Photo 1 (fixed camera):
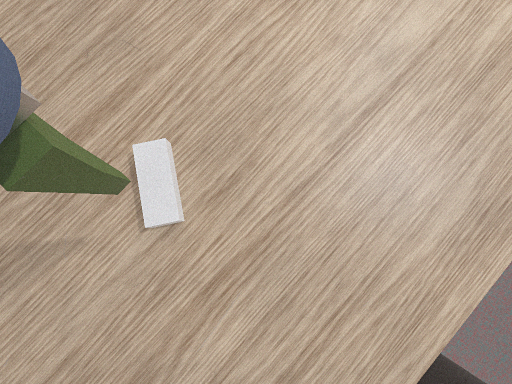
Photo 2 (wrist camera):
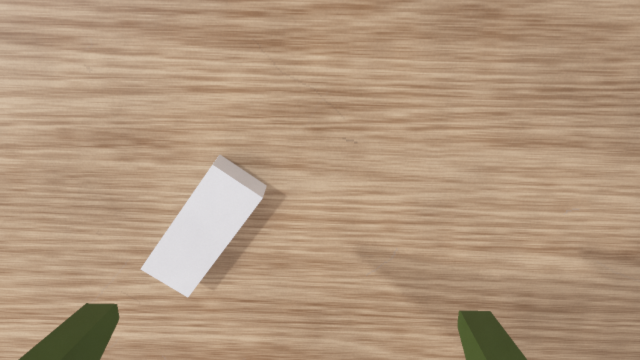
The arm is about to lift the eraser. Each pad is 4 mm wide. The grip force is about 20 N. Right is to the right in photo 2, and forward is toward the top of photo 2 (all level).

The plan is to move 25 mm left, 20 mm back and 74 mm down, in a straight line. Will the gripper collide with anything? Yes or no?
No

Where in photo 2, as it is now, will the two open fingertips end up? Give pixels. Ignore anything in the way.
[139, 232] and [341, 235]

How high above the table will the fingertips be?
16 mm

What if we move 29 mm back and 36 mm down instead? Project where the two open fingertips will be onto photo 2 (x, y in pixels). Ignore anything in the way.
[178, 318] and [422, 323]

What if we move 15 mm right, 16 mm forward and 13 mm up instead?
[156, 283] and [567, 290]

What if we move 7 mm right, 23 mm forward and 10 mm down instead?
[150, 195] and [487, 200]
